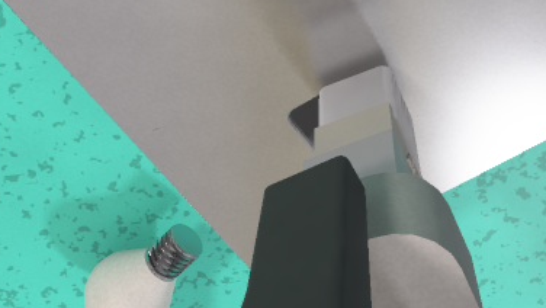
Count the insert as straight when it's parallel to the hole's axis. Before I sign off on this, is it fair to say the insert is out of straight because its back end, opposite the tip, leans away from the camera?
No

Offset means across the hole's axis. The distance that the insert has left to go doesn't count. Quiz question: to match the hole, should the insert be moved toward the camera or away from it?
Away from it

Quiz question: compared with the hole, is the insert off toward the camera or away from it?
Toward it

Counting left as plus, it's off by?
-7 mm

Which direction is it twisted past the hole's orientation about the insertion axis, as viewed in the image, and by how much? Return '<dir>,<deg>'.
clockwise,9

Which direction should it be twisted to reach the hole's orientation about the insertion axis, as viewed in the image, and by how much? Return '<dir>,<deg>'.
counterclockwise,9

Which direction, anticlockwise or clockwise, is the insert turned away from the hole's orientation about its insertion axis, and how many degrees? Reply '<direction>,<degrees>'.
clockwise,9

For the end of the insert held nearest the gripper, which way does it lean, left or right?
left
